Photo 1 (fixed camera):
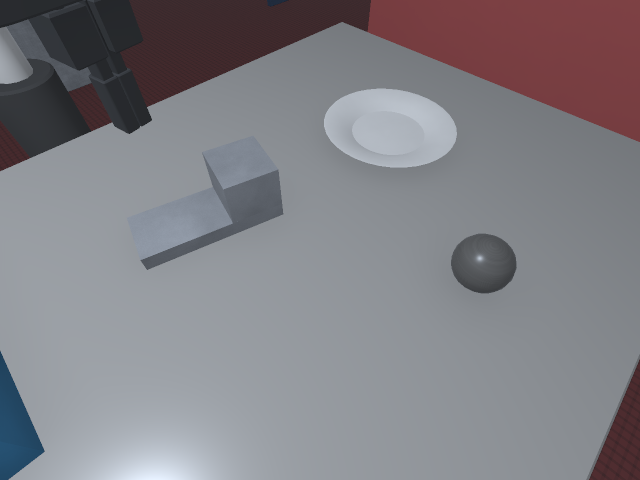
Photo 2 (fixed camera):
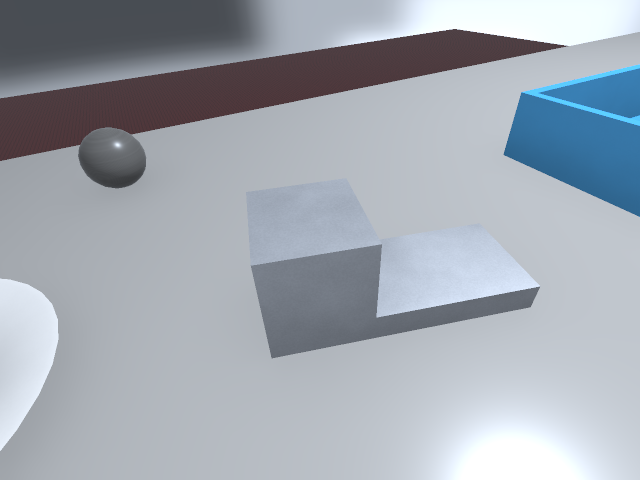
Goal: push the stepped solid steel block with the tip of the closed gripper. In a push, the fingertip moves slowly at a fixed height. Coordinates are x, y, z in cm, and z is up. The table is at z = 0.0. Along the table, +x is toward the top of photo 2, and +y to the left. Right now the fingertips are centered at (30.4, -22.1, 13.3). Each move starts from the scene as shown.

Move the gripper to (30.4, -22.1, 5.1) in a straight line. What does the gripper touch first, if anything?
Nothing

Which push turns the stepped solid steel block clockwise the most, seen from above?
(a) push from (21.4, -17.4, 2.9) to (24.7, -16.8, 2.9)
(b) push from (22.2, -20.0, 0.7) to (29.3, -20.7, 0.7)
(a)

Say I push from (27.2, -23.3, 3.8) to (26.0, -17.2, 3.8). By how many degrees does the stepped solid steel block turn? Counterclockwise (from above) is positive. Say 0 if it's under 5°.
0

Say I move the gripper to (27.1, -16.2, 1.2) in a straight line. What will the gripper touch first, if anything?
The stepped solid steel block
